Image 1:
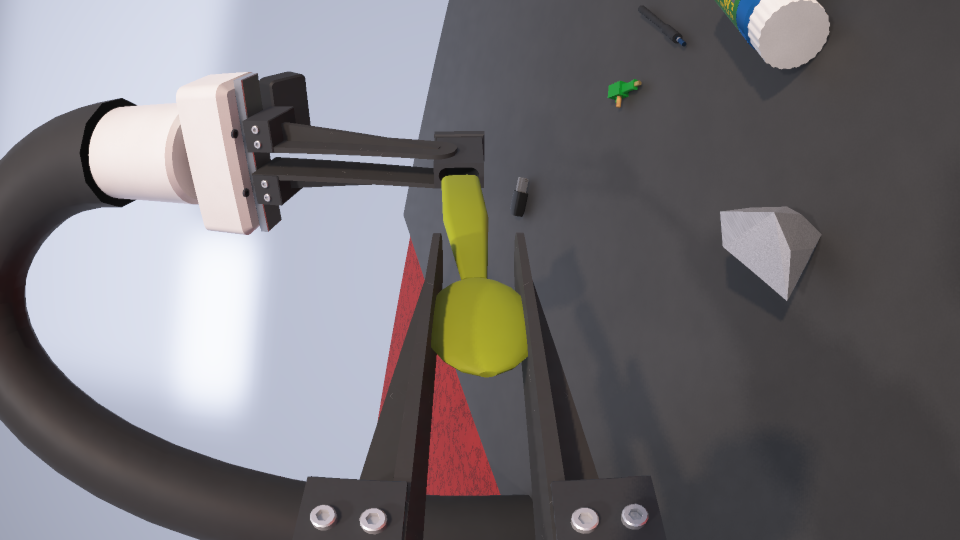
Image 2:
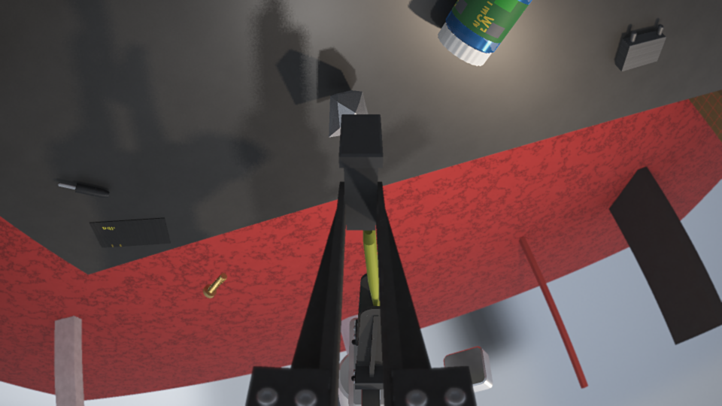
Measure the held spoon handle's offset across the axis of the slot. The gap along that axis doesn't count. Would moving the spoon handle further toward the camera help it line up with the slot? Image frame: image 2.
Yes

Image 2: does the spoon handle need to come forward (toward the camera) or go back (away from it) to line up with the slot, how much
forward, 0.7 mm

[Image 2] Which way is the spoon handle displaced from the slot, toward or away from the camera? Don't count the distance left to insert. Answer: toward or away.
away

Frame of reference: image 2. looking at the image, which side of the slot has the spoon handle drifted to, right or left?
right

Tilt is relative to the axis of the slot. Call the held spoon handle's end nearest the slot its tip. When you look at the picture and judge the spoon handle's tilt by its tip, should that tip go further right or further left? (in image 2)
The tip should go further right.

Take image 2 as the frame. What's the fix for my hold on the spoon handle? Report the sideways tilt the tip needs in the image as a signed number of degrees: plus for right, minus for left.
4.1°

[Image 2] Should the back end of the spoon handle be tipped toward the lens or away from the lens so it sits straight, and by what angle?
Toward the lens, 3.2°

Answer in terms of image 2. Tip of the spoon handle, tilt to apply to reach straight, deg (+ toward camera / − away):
-3.2°
